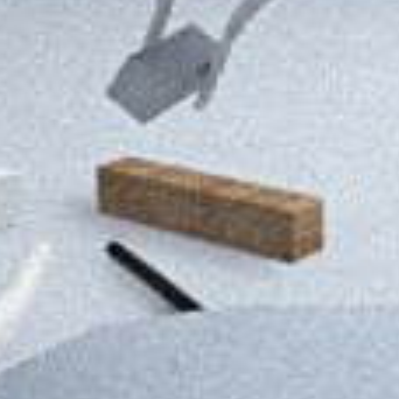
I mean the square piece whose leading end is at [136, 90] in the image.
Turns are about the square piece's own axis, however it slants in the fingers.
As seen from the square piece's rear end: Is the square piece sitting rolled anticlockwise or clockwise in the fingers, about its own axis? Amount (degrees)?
anticlockwise, 11.3°
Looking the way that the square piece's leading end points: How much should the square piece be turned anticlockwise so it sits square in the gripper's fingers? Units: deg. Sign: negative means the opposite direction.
-11.3
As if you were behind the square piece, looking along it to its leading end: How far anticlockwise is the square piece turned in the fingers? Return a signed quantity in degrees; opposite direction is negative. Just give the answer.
+11.3
